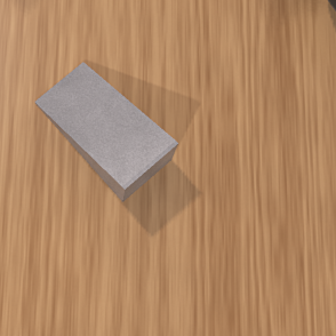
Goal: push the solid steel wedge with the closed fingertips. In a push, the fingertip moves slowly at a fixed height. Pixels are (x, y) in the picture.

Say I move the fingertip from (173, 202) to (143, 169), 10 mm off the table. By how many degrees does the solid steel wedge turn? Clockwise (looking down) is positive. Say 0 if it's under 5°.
0
